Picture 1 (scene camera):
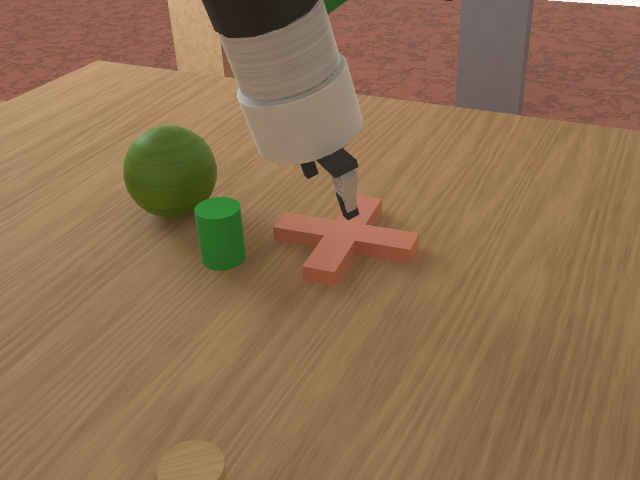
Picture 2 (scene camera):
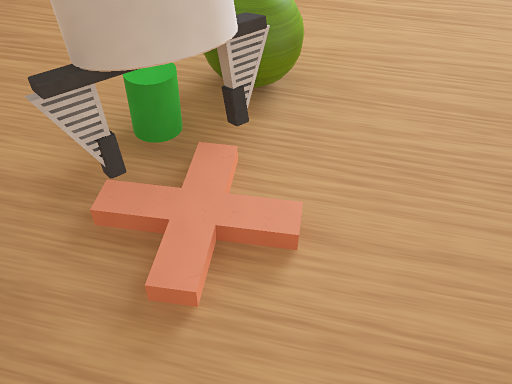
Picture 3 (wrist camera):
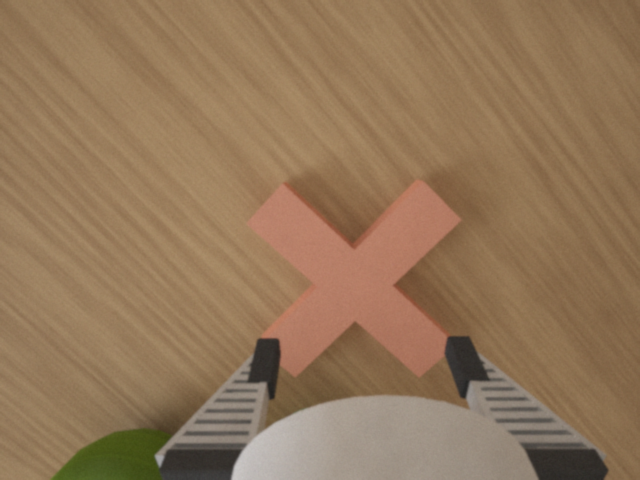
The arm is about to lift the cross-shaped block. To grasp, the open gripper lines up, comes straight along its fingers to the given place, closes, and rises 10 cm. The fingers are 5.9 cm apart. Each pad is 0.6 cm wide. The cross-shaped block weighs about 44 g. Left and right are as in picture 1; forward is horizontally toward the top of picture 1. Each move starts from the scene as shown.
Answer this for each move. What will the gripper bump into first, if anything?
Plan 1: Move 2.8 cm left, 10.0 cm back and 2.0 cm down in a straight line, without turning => Nothing
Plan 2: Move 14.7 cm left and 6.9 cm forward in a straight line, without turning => The ball
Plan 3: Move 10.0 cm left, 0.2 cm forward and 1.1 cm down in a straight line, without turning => The ball
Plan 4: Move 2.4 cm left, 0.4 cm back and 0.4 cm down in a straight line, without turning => Nothing
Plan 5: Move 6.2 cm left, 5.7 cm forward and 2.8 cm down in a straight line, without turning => The ball
